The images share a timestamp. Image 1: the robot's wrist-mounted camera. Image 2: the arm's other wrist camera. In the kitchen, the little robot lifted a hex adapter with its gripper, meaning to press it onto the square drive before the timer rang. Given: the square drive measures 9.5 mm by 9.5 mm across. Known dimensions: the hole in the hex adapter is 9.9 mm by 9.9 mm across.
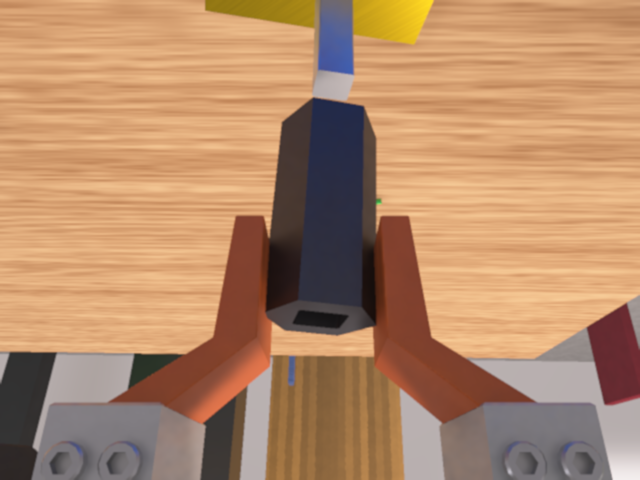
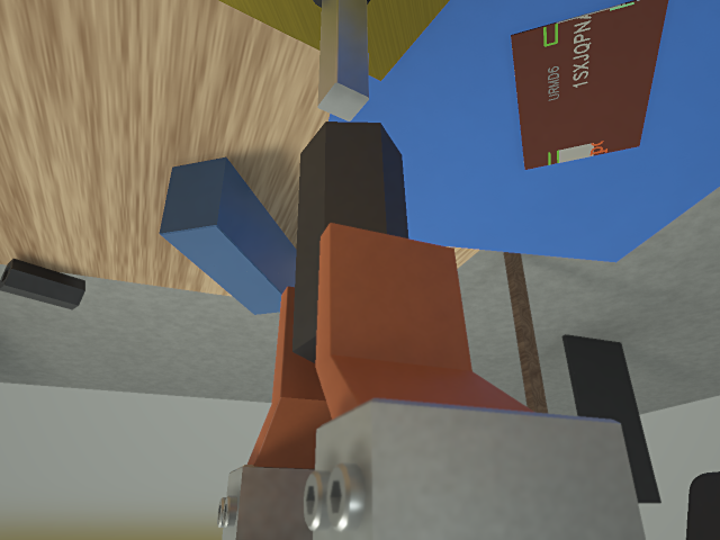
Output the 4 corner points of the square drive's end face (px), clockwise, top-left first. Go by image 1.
(317, 69), (354, 75), (346, 101), (311, 96)
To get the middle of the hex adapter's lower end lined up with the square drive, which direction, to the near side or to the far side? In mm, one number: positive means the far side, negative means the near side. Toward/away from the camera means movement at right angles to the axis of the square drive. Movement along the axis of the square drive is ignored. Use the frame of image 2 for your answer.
0
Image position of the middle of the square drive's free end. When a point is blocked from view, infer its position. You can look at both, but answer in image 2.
(343, 102)
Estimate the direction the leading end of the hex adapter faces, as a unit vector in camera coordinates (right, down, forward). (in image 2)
[-0.02, -0.88, 0.48]
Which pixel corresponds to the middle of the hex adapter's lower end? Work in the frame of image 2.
(351, 153)
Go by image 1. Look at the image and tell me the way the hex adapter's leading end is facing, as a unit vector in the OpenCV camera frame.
[0.05, -0.89, 0.45]
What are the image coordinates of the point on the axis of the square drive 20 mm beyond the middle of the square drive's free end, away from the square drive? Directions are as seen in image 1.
(332, 148)
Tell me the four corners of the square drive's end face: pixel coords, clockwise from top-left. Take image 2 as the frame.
(335, 81), (370, 98), (349, 122), (316, 107)
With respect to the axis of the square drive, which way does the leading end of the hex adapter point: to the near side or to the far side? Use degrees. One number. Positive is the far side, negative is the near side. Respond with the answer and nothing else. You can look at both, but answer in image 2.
2
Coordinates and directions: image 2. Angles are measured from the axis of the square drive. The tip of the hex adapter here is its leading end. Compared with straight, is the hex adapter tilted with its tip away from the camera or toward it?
It's tilted with its tip away from the camera.
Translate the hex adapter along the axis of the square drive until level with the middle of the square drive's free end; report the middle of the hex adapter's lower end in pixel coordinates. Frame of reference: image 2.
(351, 103)
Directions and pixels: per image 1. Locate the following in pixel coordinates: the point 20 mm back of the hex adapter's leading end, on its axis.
(326, 199)
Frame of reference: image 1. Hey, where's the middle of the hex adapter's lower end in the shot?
(329, 128)
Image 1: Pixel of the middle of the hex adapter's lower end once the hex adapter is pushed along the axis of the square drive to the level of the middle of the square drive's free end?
(330, 80)
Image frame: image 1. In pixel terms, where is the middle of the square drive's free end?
(332, 86)
